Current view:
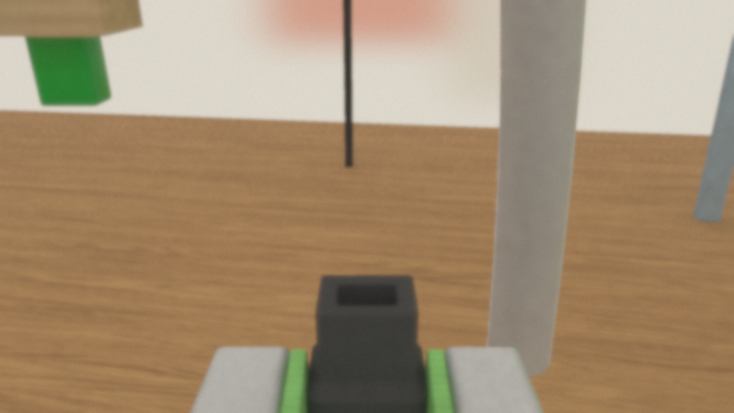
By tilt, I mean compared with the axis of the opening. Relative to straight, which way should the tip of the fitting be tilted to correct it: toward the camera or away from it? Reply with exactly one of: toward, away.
toward

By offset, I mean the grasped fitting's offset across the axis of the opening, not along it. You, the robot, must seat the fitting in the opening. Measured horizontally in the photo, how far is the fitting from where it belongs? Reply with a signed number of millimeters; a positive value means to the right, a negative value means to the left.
-29.8 mm

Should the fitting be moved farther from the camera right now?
No

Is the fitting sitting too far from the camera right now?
Yes

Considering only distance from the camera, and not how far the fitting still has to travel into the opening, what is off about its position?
It is too far from the camera
